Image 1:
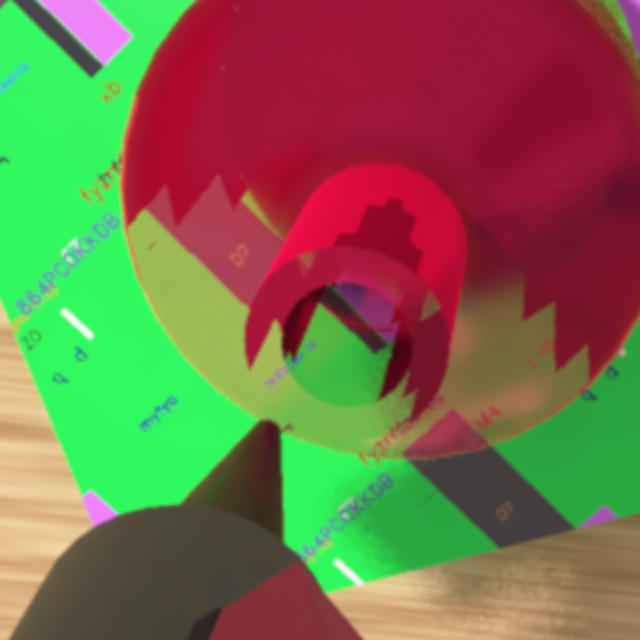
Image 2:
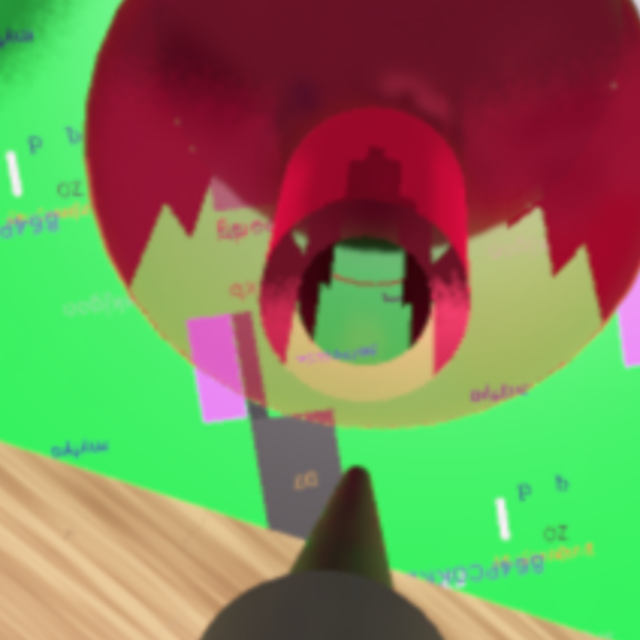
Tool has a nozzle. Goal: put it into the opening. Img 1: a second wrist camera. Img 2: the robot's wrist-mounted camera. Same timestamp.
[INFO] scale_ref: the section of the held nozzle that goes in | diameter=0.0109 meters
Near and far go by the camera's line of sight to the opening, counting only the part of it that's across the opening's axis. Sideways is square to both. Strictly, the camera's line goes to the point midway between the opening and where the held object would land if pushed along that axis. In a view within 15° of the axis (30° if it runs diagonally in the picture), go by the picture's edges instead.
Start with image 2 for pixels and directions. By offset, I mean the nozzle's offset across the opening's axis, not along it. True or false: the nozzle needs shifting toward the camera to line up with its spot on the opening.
True

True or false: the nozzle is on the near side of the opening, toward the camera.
False

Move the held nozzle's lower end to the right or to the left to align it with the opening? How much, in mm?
left, 1 mm

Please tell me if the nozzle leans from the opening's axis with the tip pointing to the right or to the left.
right

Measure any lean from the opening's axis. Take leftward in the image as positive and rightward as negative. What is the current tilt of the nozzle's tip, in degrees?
-2°
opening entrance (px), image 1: (347, 345)
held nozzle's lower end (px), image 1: (266, 433)
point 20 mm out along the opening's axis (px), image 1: (319, 425)
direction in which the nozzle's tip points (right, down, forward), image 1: [-0.05, -0.35, 0.94]
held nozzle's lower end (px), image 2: (357, 478)
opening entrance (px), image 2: (364, 301)
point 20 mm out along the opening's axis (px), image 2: (357, 381)
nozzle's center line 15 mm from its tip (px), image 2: (343, 564)
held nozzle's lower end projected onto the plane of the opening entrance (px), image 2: (367, 345)
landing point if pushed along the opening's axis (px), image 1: (317, 312)

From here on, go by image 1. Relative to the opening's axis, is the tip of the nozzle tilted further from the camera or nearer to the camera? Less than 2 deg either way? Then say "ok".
ok

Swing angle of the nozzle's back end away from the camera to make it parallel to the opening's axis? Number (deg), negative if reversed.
1
